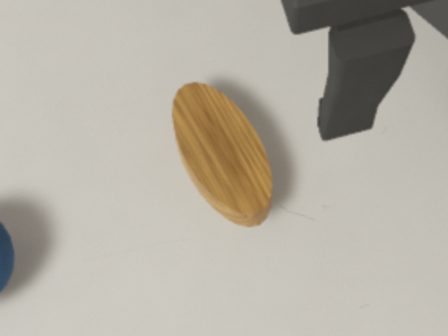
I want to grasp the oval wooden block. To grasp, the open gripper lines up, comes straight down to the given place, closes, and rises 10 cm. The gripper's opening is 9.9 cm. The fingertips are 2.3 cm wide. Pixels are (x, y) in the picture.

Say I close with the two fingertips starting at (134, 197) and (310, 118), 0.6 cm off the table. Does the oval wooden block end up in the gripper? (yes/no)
yes
